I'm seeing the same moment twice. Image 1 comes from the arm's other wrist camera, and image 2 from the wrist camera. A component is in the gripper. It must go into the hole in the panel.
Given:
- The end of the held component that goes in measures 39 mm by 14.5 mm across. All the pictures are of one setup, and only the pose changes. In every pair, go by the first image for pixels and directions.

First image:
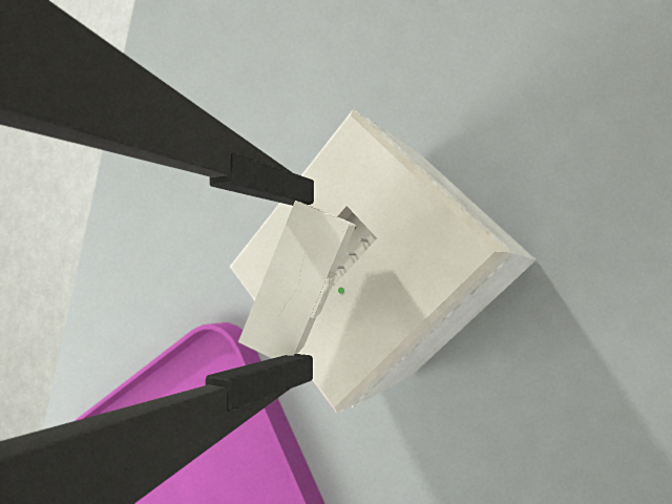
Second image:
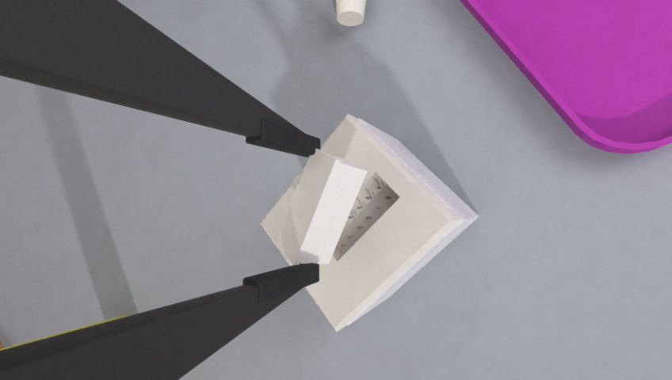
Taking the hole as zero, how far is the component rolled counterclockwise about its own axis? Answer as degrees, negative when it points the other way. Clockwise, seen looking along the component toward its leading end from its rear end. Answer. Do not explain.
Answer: 20
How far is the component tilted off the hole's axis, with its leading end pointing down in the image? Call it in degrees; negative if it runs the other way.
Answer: -7
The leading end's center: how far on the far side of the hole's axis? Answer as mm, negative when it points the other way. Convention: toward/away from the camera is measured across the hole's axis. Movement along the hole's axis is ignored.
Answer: -2.4
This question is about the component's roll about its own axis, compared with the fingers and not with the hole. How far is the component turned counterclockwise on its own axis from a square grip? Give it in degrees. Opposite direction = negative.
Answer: -24
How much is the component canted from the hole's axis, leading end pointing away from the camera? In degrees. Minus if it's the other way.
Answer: 19
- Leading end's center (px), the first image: [307, 276]

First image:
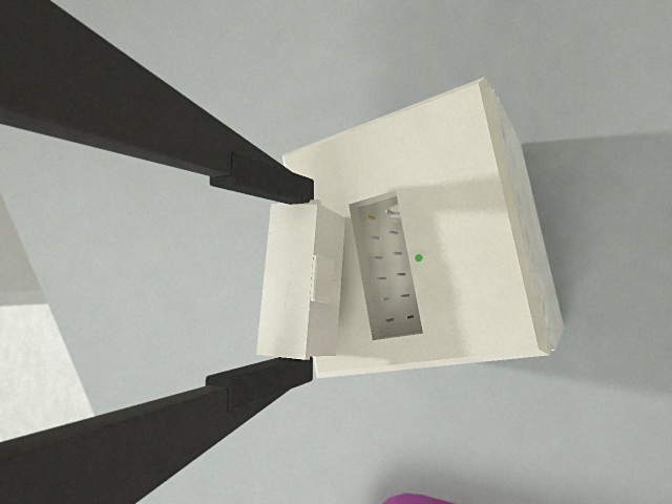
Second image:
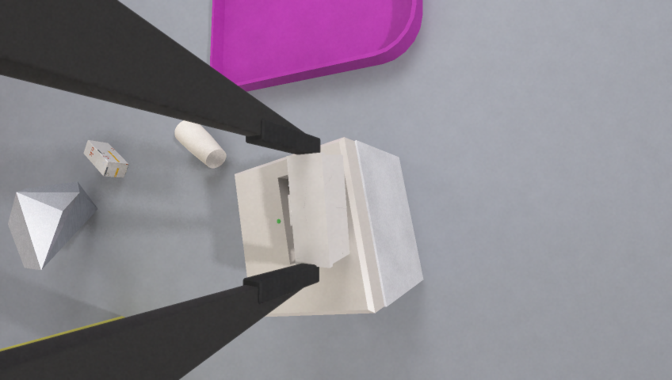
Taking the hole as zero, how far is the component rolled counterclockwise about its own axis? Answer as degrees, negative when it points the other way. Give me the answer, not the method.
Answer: -11
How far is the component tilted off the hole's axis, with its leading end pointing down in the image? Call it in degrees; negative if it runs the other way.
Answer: 8
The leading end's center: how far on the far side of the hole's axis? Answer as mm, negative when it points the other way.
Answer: 19.0
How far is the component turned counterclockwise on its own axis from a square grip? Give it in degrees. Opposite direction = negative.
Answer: 0
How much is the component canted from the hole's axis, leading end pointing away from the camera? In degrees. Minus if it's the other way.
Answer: 0
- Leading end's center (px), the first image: [319, 285]
